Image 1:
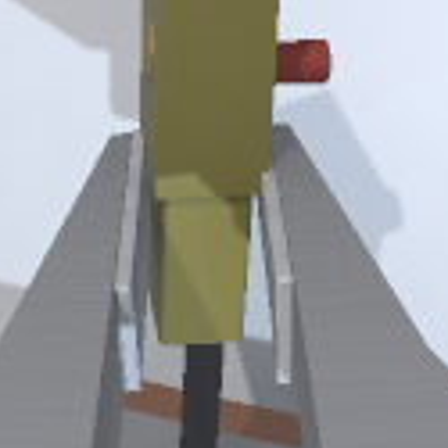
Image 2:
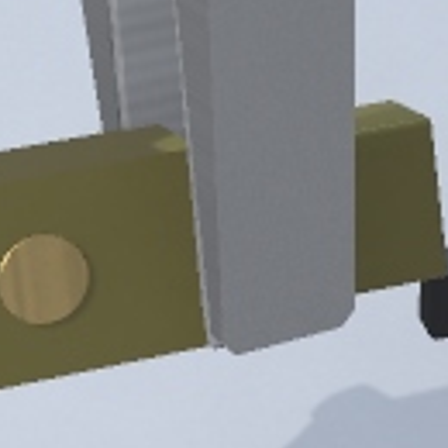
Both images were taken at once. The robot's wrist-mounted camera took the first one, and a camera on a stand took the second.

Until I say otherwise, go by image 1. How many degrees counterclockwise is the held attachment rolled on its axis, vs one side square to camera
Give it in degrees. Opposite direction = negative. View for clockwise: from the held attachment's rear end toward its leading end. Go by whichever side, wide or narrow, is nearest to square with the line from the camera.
10
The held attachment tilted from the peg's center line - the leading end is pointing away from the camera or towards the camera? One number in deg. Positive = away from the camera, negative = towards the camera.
1
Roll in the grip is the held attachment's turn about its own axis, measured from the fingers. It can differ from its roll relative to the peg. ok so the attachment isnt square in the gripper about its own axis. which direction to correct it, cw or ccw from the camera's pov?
cw
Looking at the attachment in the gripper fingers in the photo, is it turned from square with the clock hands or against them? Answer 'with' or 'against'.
against
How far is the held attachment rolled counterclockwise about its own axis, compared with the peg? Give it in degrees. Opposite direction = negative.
28
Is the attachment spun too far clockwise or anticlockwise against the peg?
anticlockwise
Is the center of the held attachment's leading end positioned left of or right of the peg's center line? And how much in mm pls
Left, 1.7 mm
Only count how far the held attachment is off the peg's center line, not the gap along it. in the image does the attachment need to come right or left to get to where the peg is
right
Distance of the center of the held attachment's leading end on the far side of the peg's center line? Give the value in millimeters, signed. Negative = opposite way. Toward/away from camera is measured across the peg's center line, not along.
-10.6
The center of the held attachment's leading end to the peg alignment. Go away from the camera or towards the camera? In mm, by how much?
Away, 10.6 mm
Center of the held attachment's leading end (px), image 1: (193, 313)
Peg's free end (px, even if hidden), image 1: (209, 272)
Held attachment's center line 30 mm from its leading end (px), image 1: (203, 73)
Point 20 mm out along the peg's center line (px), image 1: (217, 124)
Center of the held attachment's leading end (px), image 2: (420, 186)
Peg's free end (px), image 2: (424, 297)
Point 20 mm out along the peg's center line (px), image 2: (189, 350)
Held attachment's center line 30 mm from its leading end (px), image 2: (56, 257)
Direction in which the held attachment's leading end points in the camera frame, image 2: [0.89, -0.15, 0.42]
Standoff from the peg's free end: 0.3 mm
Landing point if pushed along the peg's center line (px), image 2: (424, 186)
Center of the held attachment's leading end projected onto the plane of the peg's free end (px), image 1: (193, 315)
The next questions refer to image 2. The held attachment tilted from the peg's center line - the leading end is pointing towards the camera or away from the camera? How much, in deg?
Away, 1°
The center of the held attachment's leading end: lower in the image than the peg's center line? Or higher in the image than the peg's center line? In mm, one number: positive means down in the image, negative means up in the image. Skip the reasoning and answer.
-8.8
